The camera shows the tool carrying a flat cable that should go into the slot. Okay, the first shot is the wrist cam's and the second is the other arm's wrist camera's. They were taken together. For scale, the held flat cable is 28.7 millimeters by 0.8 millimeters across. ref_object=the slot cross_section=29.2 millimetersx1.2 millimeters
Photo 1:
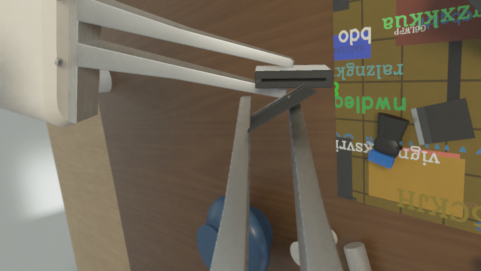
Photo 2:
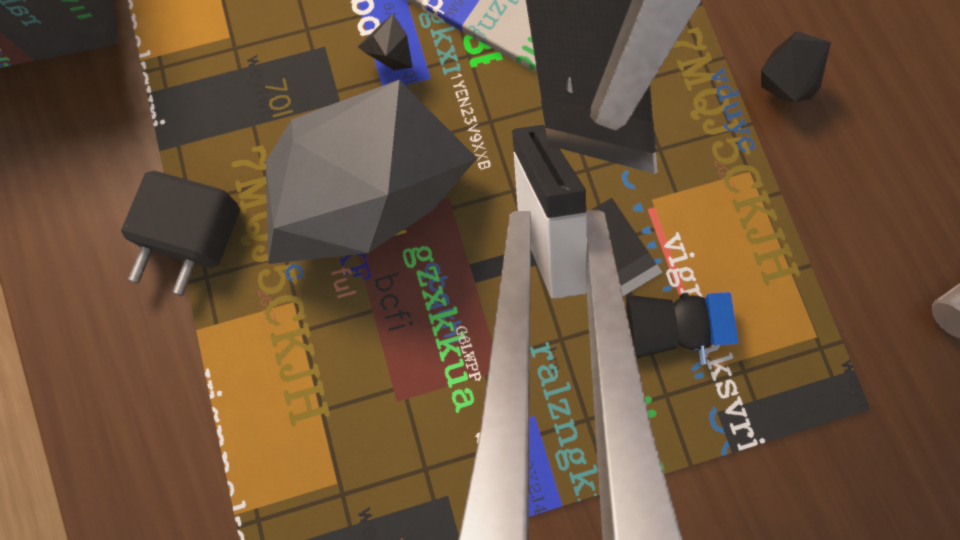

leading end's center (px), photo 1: [276, 100]
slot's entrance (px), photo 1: [293, 80]
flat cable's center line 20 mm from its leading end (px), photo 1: [279, 105]
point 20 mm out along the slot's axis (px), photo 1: [297, 88]
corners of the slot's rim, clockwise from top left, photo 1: [261, 79], [325, 78], [325, 81], [261, 81]
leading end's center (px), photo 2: [598, 157]
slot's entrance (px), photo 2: [545, 155]
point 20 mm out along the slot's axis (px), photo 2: [540, 58]
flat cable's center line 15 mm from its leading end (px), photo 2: [589, 84]
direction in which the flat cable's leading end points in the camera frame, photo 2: [0.20, 0.83, 0.51]
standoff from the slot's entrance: 1.2 mm
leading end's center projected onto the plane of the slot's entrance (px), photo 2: [598, 163]
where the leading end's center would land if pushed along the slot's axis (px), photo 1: [276, 99]
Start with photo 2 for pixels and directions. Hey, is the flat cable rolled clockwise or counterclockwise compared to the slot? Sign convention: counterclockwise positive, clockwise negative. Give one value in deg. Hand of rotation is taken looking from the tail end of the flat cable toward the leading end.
30
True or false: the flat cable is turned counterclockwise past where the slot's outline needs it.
True
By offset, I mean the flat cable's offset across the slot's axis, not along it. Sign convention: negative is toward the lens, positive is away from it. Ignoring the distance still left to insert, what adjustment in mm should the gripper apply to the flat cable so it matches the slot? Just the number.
5.2
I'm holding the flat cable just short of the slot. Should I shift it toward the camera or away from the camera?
I should shift it away from the camera.
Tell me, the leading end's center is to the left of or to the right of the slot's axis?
right
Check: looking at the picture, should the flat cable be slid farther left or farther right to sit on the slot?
Farther left
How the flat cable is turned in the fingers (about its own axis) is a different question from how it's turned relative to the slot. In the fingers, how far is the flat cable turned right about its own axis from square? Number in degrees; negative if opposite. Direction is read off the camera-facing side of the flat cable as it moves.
30
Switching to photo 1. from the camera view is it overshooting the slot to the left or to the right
to the left
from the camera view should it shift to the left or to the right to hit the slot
to the right
